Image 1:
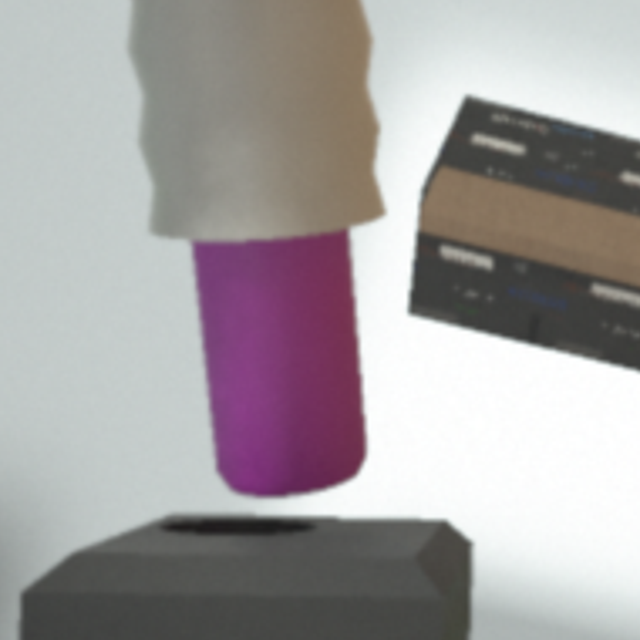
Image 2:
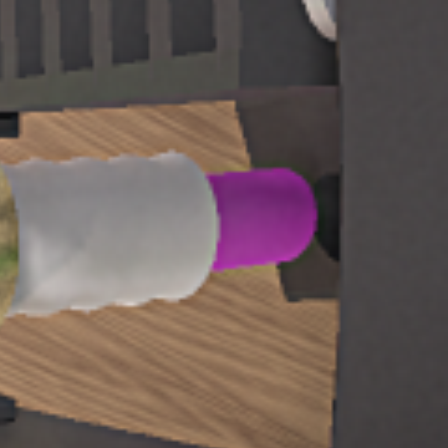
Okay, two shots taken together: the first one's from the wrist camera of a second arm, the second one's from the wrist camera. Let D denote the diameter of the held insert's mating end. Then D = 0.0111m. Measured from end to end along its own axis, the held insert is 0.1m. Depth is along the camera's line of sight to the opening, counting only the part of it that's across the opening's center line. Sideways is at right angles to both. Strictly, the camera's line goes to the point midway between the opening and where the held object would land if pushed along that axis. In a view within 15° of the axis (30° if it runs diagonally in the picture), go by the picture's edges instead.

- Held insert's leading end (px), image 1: (295, 475)
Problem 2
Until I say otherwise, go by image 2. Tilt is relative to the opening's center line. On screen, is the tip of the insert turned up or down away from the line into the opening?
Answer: down
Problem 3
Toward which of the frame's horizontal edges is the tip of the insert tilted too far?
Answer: Toward the bottom edge
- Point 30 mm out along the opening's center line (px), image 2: (151, 310)
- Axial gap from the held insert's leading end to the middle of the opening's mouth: 4 mm
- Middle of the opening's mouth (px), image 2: (340, 219)
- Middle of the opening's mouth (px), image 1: (239, 526)
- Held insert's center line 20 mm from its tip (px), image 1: (269, 212)
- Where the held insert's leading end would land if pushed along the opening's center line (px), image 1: (292, 531)
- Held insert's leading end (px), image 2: (288, 214)
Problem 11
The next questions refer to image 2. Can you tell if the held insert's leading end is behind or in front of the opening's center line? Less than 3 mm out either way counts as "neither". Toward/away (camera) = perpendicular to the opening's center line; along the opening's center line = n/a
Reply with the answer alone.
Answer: Behind
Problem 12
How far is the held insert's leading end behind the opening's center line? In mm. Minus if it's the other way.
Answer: 4
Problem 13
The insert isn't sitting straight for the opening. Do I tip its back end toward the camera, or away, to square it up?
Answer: Away
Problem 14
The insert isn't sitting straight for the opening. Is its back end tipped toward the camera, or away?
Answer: Toward
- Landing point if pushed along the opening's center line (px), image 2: (312, 202)
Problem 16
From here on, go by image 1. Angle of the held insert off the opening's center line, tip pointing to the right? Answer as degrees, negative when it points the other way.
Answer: 8
